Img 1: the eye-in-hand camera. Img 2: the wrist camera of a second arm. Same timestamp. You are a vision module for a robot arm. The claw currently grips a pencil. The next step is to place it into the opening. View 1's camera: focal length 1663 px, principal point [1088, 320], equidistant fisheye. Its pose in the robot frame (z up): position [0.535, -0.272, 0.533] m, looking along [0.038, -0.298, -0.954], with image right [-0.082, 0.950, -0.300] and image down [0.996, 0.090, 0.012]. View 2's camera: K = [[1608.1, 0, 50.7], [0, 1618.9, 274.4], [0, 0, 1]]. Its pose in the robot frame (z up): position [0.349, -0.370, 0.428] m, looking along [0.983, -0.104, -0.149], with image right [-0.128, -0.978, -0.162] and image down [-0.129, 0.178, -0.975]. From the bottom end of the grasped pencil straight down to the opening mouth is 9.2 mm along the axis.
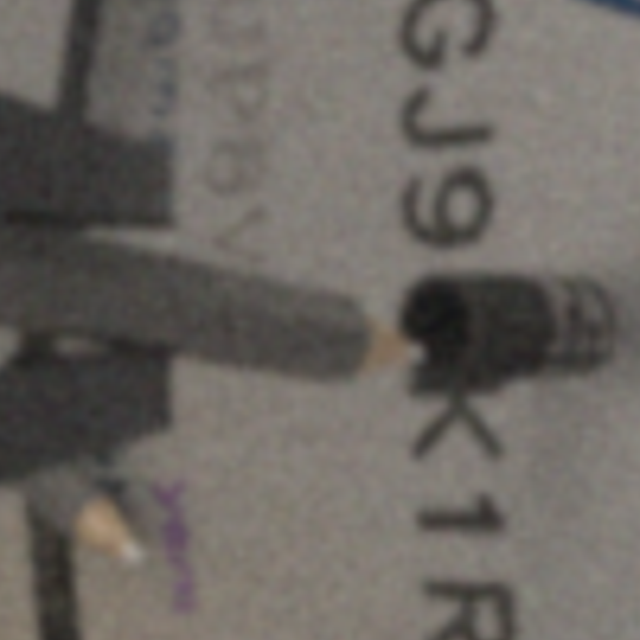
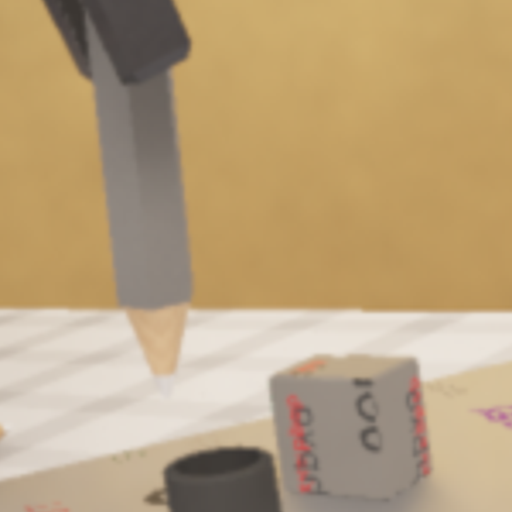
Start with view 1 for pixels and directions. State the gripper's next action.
Swing the pencil's rear end 8.7° toward the bottom of the picture, pivoting on its leading end. Move the pencil 3 mm toward the top of the picture and 5 mm away from the viewer. Then push it straight in.
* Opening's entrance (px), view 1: [436, 329]
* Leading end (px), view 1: [417, 355]
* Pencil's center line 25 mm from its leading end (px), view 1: [272, 327]
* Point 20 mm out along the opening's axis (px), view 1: [329, 332]
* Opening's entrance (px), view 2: [217, 461]
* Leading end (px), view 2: [166, 396]
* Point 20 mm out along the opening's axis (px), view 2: [195, 312]
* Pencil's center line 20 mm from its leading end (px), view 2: [151, 250]
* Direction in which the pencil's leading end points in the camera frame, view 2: [0.12, 0.95, 0.29]
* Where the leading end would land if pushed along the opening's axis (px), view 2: [177, 464]
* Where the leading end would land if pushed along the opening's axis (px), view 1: [464, 353]
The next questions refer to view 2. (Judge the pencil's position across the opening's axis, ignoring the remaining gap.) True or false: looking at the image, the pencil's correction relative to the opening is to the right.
True
